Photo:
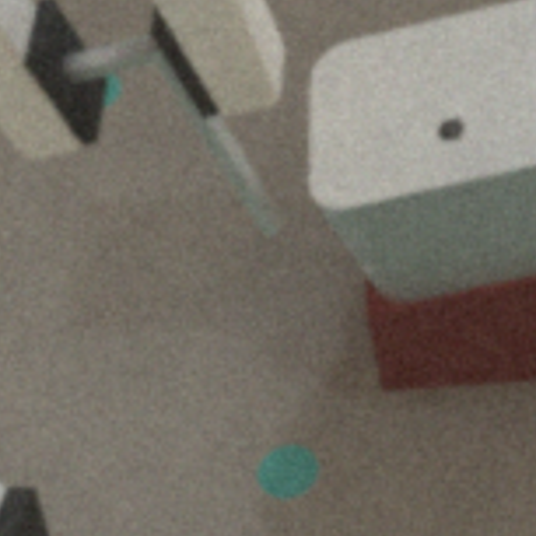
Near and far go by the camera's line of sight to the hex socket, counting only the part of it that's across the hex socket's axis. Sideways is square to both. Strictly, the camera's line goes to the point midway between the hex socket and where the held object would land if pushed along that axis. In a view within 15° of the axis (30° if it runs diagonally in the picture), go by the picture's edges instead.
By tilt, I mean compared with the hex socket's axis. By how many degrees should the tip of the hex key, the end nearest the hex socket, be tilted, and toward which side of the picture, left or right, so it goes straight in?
3° to the right
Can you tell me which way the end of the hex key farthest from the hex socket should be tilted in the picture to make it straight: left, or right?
Left
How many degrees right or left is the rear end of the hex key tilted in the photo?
3° right.
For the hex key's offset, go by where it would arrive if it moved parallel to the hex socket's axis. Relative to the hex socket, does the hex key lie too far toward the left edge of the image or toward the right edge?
It lies too far toward the left edge.
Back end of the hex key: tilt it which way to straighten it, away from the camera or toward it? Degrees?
Toward the camera, 5°
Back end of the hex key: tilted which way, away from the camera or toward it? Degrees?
Away from the camera, 5°
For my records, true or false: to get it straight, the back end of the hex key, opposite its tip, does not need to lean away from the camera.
True
